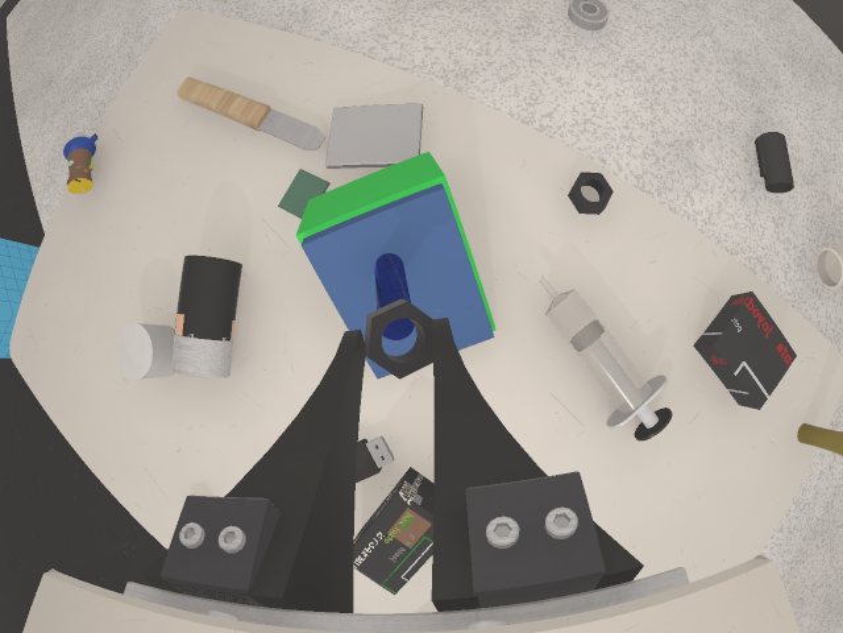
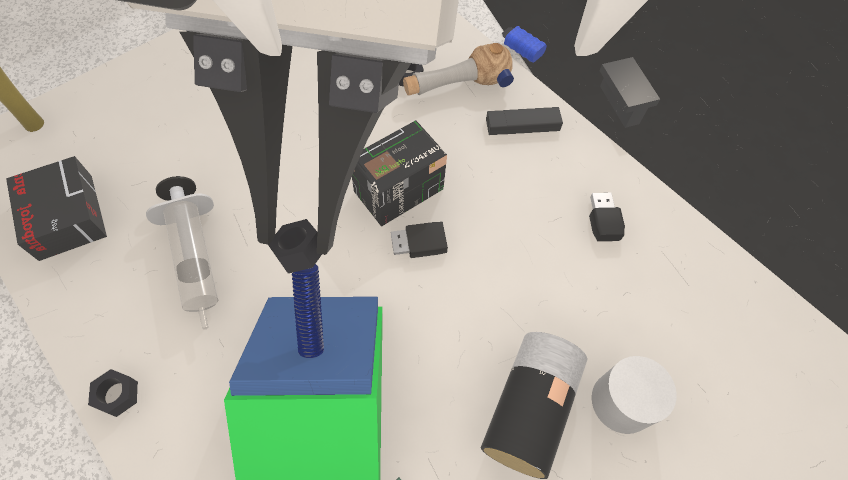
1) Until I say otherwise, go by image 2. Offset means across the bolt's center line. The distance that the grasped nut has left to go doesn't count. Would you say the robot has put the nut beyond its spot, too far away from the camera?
No
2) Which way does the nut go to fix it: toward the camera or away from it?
Away from the camera, 1.7 mm.
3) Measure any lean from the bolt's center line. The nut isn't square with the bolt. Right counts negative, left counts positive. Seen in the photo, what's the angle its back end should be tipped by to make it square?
-21°
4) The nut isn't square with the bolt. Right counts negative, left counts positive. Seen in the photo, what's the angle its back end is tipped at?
21°
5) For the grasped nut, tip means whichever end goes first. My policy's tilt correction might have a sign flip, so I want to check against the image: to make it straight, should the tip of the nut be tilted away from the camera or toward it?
The tip should be tilted toward the camera.
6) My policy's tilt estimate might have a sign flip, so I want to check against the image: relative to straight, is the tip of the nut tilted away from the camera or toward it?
The tip is tilted away from the camera.
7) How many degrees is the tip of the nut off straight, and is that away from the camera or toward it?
20°, away from the camera
